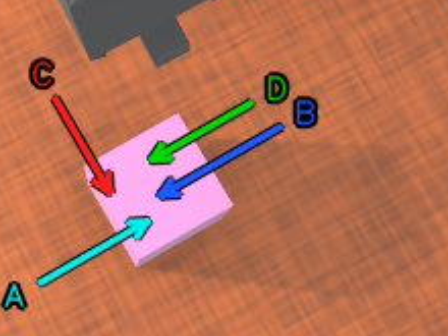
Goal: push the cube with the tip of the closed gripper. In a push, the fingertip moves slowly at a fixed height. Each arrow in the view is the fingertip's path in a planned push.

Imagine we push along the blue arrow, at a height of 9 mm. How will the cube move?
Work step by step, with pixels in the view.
The push goes from (280, 126) to (161, 195).
In the view, it goes mostly left.
The center of mass is at (156, 194). Projected to the push's height, it's at (154, 198).
The push's line passes through the center of mass.
Pushing left, through the center of mass, slides it with almost no turn.
Answer: It slides along with almost no turn.
